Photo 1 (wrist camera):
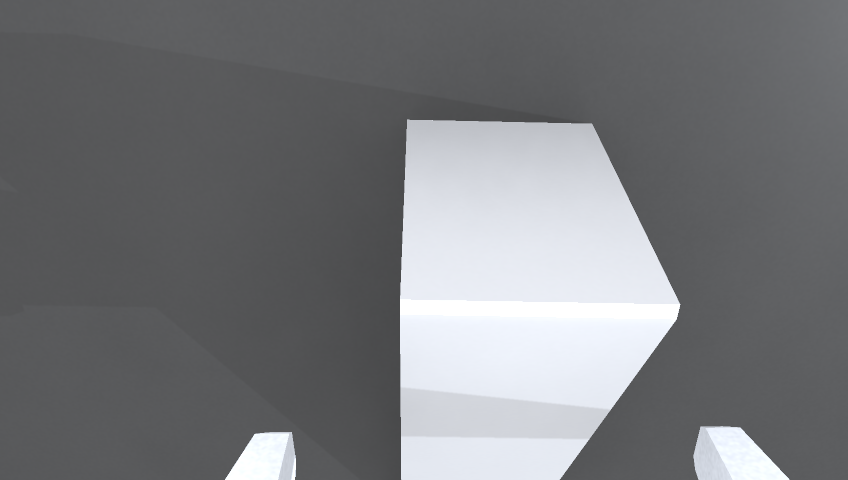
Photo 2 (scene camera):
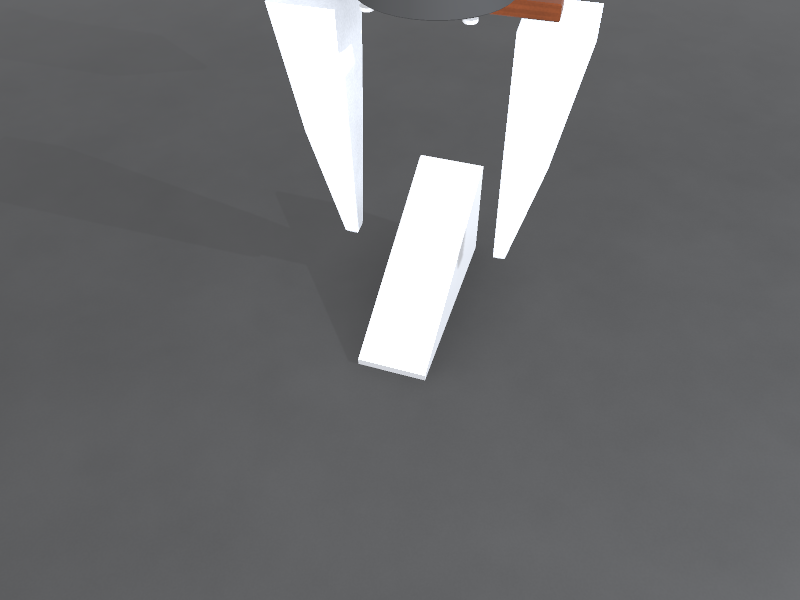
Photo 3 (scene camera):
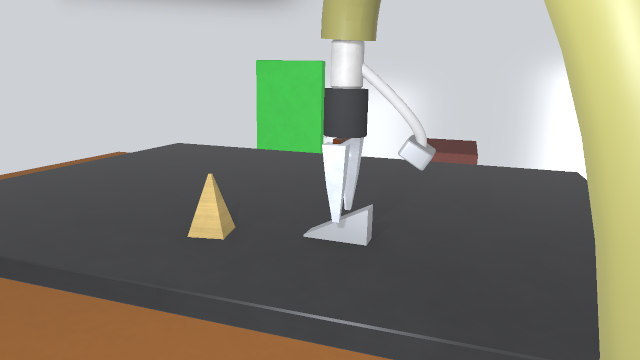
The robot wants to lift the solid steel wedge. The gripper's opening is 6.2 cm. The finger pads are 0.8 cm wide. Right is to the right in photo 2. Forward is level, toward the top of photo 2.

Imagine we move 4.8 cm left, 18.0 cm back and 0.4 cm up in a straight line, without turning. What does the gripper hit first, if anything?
The pyramid
